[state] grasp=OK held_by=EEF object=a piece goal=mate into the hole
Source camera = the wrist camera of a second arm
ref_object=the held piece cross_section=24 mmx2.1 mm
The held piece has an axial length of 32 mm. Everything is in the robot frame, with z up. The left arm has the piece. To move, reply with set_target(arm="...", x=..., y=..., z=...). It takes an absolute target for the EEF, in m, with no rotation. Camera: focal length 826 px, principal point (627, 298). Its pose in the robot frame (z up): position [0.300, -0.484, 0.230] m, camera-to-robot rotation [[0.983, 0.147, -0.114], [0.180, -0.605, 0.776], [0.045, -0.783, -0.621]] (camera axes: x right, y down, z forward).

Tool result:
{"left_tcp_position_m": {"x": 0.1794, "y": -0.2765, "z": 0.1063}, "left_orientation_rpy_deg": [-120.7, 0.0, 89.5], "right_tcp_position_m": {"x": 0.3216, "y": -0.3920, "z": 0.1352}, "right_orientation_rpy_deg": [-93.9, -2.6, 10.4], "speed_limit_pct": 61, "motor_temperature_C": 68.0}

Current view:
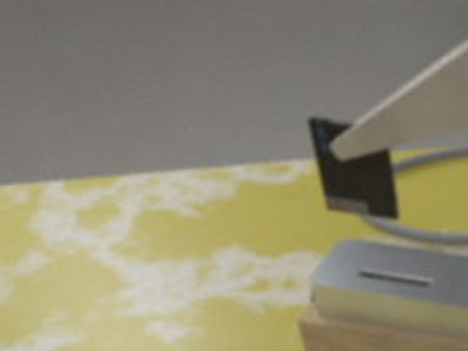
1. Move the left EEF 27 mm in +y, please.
set_target(arm="left", x=0.1794, y=-0.2495, z=0.1063)
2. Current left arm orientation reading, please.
[-120.7, 0.0, 89.5]
